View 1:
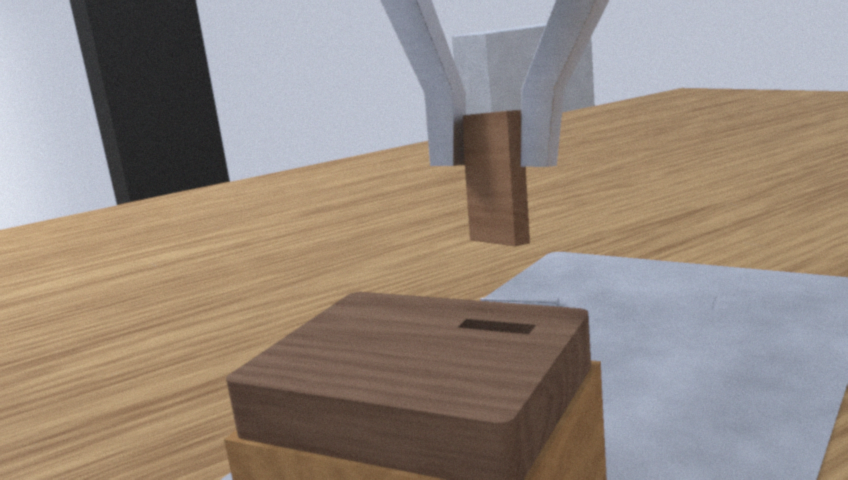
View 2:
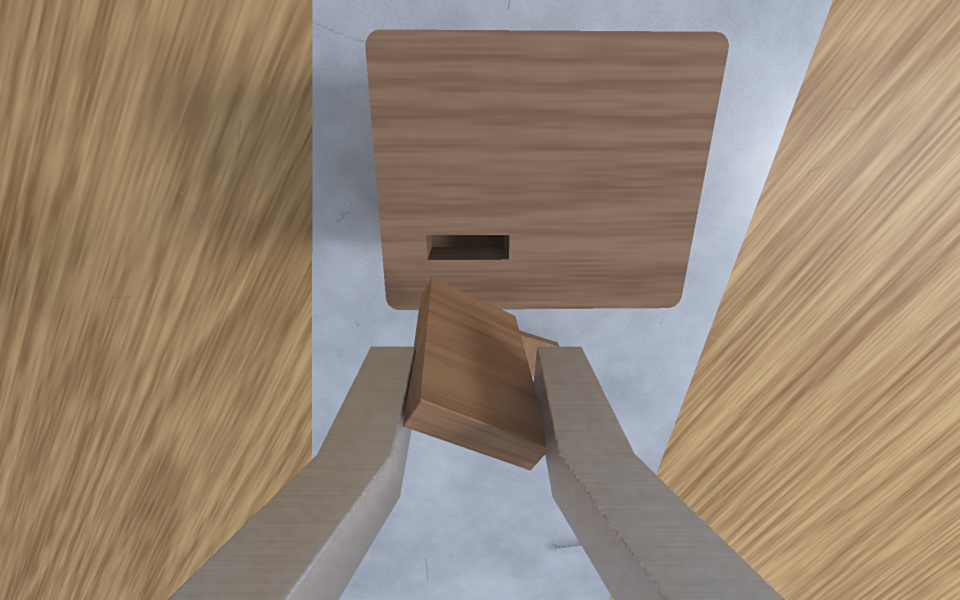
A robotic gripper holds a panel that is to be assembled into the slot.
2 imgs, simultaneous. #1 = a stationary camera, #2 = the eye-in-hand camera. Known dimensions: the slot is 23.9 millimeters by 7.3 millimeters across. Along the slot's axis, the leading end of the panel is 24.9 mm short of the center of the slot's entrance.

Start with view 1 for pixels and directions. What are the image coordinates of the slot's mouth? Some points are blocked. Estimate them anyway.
(496, 326)
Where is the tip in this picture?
(499, 242)
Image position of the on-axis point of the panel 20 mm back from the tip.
(494, 178)
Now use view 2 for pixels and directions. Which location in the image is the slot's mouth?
(468, 247)
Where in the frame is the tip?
(468, 306)
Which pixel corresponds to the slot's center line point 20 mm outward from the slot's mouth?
(468, 267)
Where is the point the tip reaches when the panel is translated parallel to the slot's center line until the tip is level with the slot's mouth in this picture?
(468, 275)
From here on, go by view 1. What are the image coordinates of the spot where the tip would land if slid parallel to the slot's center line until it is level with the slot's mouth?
(505, 316)
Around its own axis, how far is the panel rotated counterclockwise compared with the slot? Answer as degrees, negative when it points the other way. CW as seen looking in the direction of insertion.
-29
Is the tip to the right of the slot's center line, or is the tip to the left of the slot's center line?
Right
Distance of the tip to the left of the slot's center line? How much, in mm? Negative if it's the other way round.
-3.2
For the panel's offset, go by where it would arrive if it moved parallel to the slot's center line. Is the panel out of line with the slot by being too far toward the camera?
No
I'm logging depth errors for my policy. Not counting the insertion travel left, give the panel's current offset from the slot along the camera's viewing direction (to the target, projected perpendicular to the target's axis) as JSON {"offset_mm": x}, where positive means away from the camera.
{"offset_mm": 7.6}
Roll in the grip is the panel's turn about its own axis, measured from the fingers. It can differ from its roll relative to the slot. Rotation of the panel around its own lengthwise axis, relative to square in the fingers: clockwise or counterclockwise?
Clockwise
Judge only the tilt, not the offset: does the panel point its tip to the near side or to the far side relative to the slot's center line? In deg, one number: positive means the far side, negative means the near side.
-8
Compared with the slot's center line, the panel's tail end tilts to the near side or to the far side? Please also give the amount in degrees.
8° to the far side
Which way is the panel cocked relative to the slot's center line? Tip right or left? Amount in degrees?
1° left
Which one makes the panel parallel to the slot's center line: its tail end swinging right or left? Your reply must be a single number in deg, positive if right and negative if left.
-1
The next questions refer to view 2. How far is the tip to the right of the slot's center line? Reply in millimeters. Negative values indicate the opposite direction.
0.0
